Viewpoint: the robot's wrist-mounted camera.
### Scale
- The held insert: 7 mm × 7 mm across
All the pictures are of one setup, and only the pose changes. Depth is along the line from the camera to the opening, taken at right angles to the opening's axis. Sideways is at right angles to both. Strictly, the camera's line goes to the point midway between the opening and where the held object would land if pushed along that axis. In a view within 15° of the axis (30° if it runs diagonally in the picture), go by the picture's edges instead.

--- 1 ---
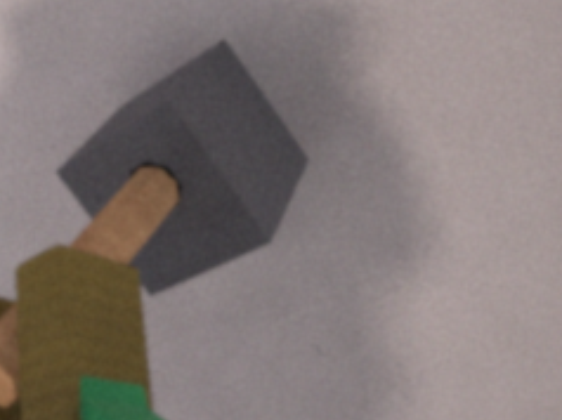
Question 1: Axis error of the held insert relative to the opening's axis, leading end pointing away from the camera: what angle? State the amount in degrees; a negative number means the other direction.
-3
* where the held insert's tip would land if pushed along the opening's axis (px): (156, 187)
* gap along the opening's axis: 0 mm

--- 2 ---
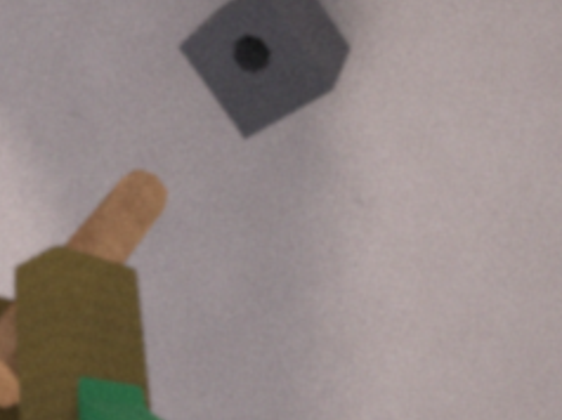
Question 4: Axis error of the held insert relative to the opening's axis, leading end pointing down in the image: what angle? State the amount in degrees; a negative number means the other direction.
0
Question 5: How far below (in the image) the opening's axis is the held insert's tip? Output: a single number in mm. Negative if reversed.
0
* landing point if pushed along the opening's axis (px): (251, 53)
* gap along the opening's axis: 60 mm

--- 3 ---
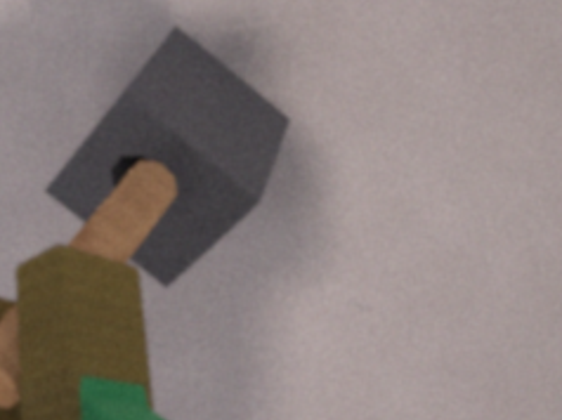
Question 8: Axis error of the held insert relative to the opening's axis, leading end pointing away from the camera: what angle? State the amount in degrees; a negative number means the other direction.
-4
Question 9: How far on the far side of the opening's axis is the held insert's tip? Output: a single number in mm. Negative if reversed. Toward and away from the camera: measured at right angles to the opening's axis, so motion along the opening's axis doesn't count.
-3
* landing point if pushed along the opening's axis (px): (157, 175)
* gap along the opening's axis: 2 mm

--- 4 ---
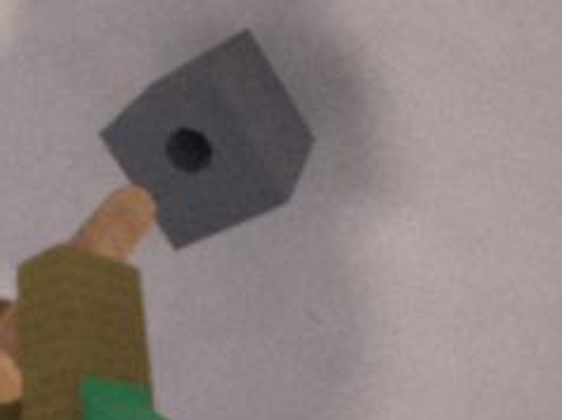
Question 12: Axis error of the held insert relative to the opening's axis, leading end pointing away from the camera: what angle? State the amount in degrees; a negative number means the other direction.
3
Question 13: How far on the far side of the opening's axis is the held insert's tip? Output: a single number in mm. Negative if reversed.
3
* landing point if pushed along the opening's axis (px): (172, 156)
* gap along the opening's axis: 18 mm

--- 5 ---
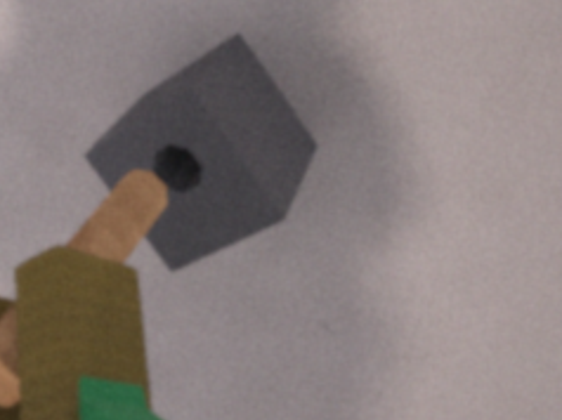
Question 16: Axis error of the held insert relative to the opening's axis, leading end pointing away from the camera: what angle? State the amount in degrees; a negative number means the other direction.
0
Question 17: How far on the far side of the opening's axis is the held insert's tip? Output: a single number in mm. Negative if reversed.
0
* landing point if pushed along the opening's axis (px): (168, 160)
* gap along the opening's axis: 10 mm

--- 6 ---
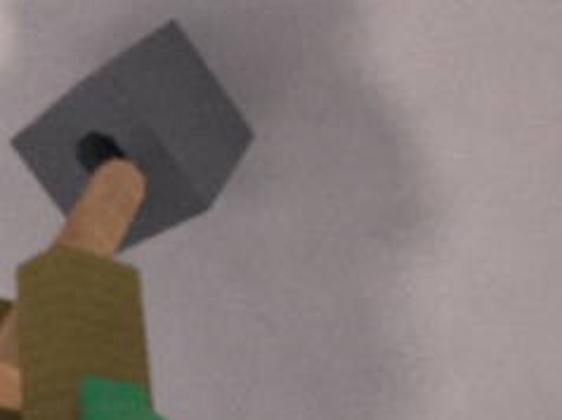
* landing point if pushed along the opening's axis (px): (131, 168)
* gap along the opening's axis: 4 mm

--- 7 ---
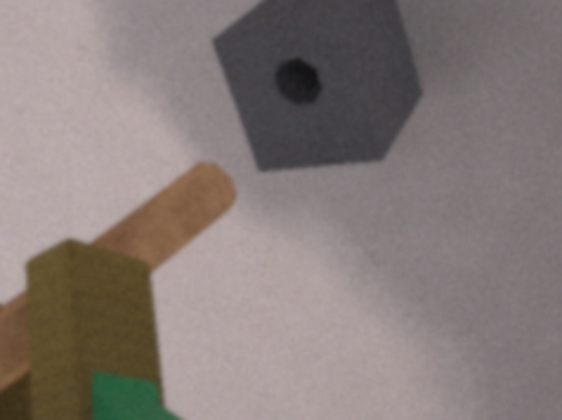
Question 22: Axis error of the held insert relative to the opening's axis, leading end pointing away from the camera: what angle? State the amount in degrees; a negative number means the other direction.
-10
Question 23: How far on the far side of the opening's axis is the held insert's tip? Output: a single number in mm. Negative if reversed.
2
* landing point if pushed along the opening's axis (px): (297, 97)
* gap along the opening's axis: 29 mm

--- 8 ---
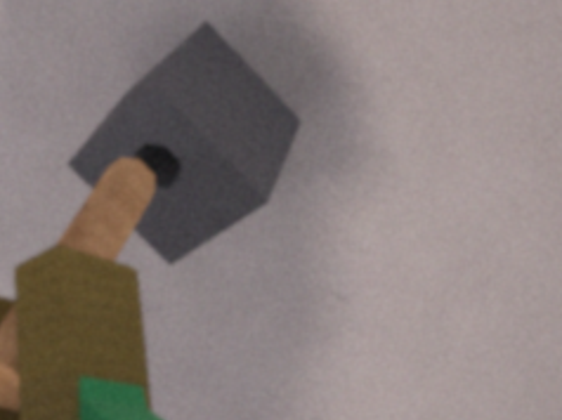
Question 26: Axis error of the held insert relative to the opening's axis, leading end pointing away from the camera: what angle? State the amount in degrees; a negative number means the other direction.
2
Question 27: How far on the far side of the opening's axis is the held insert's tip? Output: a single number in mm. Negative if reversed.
-4
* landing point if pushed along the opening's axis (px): (156, 142)
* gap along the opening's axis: 11 mm
